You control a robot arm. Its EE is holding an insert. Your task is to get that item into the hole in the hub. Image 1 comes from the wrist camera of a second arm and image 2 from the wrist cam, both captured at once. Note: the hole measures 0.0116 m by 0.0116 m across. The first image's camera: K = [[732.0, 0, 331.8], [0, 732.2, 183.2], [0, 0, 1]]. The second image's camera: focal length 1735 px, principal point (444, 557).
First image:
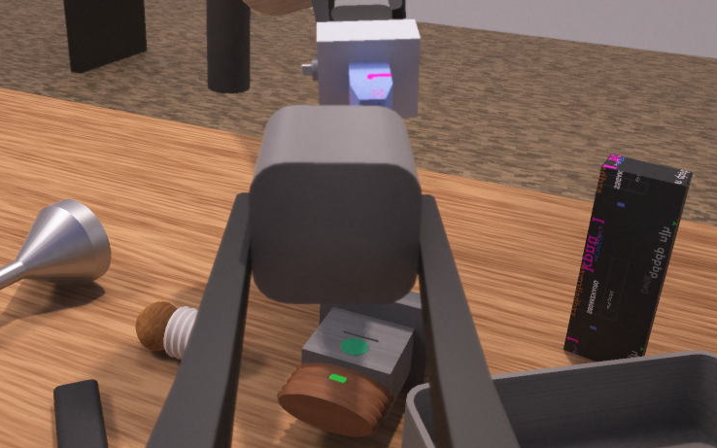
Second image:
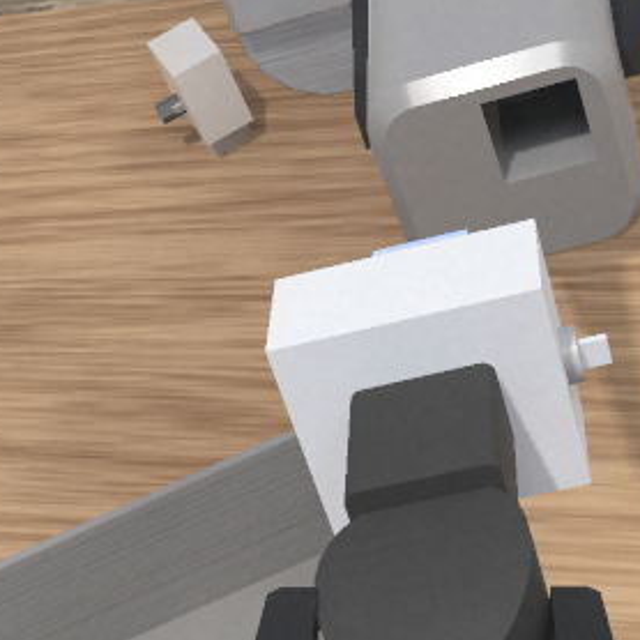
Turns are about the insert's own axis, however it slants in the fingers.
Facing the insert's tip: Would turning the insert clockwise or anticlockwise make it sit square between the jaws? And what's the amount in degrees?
Anticlockwise, 14.6°
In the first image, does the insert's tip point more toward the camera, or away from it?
Toward
